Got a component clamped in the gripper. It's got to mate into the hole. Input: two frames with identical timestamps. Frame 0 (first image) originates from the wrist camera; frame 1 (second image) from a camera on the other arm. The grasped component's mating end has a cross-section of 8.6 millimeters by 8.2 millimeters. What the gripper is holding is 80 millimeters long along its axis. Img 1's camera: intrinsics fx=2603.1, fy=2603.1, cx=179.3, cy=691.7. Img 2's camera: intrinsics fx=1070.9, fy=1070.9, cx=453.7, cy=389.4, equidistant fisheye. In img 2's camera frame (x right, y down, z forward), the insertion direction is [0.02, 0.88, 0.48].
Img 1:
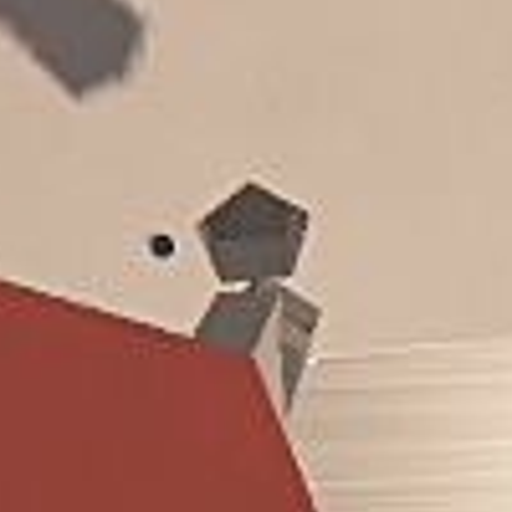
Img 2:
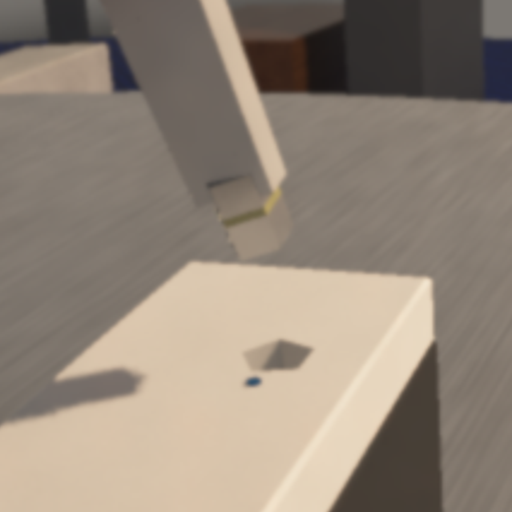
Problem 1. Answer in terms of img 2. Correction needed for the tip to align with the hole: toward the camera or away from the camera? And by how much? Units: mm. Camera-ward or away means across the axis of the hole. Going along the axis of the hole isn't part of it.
0 mm
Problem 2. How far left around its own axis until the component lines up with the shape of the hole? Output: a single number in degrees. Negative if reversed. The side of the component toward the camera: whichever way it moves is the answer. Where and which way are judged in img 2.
1
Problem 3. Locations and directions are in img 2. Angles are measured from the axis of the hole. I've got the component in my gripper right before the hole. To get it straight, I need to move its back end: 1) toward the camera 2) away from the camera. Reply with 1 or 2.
2
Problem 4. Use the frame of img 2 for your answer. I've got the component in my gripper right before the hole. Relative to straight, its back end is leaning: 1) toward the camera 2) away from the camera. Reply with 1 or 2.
1
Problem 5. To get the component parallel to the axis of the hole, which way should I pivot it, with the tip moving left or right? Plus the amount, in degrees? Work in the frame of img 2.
Left, 16 degrees
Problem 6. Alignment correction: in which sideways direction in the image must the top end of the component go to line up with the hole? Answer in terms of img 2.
Right
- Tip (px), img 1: (269, 326)
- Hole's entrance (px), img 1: (253, 236)
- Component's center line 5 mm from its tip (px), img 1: (259, 347)
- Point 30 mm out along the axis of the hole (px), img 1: (282, 424)
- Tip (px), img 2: (262, 241)
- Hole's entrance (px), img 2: (277, 355)
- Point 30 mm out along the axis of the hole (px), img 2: (255, 135)
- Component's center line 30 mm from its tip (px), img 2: (174, 27)
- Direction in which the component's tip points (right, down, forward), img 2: [0.26, 0.76, 0.59]
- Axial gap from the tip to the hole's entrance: 16 mm
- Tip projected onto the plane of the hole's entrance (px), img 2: (274, 355)
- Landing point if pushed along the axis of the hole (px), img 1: (254, 231)
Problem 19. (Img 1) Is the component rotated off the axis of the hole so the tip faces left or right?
Right
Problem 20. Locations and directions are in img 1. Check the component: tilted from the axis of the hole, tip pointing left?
No
